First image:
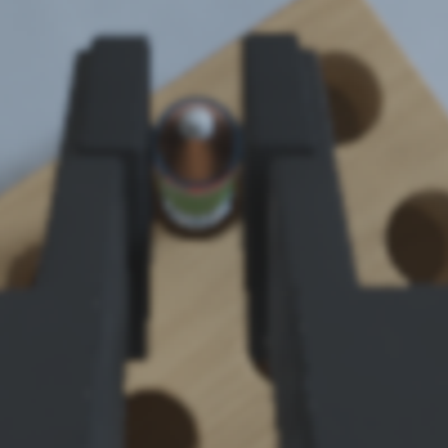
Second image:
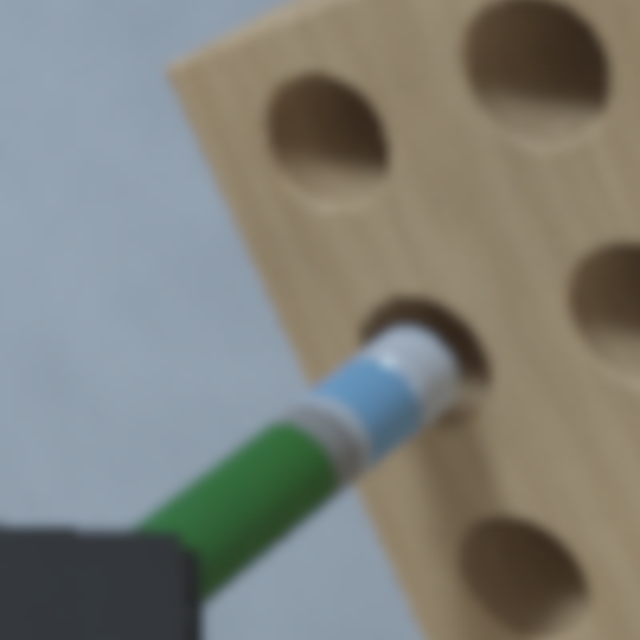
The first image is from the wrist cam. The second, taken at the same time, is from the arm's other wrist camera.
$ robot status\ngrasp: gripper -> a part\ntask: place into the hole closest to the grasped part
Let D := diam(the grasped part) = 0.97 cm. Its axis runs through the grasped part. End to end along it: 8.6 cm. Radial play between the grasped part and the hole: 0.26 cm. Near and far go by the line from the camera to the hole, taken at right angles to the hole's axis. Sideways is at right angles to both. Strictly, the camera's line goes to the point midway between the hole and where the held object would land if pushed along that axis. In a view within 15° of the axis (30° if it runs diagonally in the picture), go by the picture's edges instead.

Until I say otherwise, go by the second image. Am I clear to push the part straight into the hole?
Yes. It's lined up and straight, so push it straight in.
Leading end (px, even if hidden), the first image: (196, 194)
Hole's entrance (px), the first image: (196, 192)
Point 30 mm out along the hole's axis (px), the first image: (196, 173)
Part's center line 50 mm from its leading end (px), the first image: (196, 159)
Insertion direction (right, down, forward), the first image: [0.00, 0.28, 0.96]
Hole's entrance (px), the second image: (423, 362)
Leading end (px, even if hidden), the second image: (420, 367)
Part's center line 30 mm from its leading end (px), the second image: (258, 495)
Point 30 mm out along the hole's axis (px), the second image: (262, 489)
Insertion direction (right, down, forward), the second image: [0.70, -0.37, 0.61]
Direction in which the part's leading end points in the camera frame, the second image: [0.70, -0.37, 0.61]
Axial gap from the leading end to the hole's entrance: 0.001 m
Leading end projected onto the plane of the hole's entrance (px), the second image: (426, 363)
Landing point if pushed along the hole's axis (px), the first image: (196, 194)
